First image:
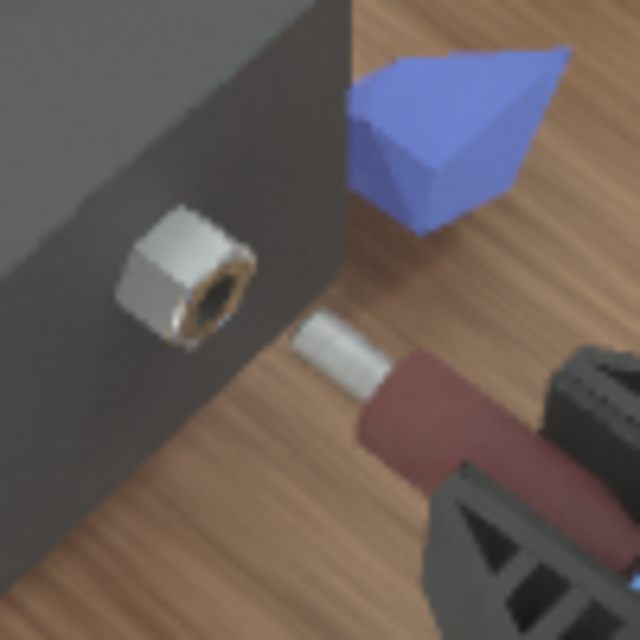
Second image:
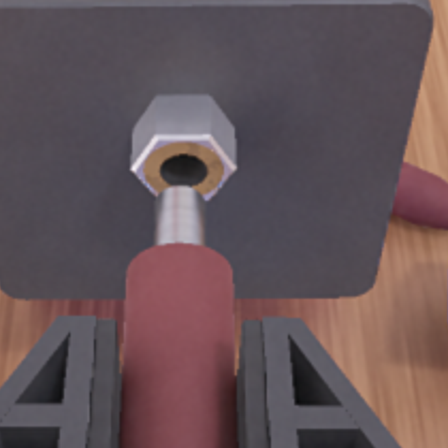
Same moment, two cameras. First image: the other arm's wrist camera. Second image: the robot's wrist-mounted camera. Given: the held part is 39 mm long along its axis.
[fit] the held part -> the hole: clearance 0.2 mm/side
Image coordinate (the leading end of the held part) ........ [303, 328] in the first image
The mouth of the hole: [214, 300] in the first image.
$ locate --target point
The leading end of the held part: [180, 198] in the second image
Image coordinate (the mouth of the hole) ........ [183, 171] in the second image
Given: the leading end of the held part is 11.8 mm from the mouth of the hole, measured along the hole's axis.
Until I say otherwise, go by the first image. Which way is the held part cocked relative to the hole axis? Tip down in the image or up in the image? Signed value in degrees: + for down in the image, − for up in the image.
0
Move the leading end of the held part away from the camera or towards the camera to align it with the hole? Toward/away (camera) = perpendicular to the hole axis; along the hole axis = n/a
Away
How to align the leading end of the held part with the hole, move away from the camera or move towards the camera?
Away
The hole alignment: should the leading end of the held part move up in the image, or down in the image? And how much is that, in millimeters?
3.0 mm down
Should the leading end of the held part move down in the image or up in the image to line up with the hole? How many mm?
3.0 mm down
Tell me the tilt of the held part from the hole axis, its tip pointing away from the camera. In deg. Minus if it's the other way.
0
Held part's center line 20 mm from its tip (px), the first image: [467, 453]
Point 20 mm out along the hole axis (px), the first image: [368, 419]
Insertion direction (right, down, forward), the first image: [-0.72, -0.57, 0.39]
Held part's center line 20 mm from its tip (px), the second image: [179, 349]
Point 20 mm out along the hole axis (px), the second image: [183, 300]
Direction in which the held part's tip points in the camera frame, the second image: [0.00, -0.80, 0.60]
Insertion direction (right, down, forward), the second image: [0.00, -0.80, 0.60]
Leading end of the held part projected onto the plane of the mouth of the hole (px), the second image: [180, 123]
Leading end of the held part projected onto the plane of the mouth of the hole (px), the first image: [210, 257]
